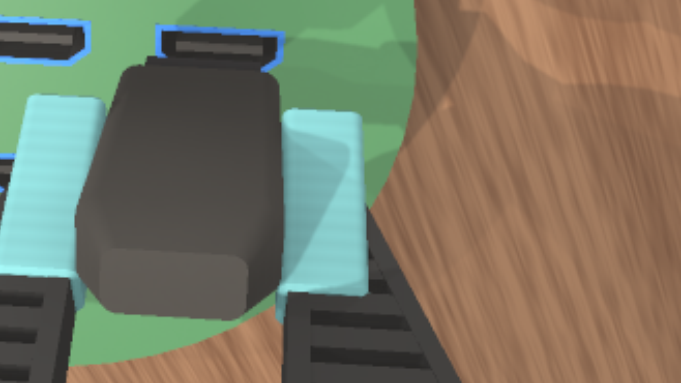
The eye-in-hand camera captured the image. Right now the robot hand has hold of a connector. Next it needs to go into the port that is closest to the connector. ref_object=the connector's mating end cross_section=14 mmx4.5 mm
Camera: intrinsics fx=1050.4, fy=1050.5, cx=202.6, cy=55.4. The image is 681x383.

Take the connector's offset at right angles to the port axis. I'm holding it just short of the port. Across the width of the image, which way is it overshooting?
To the left.

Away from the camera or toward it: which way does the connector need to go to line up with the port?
toward

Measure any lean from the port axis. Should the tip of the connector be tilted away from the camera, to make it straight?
No

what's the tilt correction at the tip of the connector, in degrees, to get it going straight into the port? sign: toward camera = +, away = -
+9.5°

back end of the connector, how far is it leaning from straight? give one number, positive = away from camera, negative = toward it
-9.5°
